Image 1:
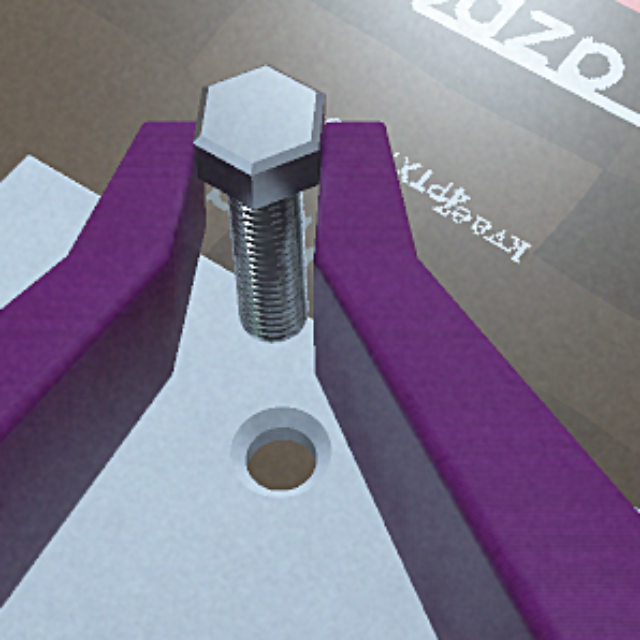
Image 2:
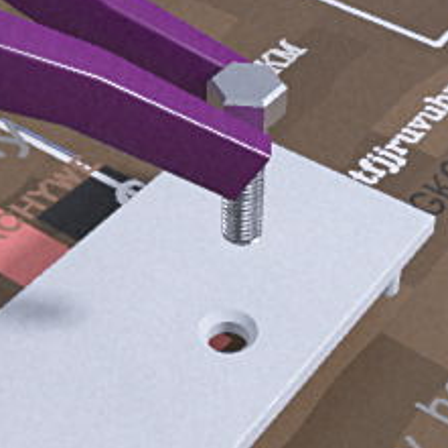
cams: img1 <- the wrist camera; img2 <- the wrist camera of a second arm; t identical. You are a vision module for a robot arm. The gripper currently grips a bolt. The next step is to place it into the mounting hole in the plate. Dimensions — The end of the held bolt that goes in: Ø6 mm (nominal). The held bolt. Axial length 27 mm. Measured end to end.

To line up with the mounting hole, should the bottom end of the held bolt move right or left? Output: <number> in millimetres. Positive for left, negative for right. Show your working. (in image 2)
Leading end at (241, 233), mounting hole at (227, 331)
Gap along the axis ≈ 20.3 mm
Pushed straight in, it lands at (238, 331)
Its miss has a component of 10.5 px right
Scale that way ≈ 6.51 px/mm
Offset = 10.5 / 6.51 = 1.6 mm
Final answer: 1.6
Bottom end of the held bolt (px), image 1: (273, 315)
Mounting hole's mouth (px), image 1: (280, 451)
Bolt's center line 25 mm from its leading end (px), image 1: (260, 132)
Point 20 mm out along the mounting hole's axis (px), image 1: (272, 333)
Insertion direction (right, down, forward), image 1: [0.00, 0.67, 0.74]
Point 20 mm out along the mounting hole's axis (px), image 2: (230, 234)
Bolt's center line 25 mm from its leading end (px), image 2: (246, 94)
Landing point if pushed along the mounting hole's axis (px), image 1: (282, 435)
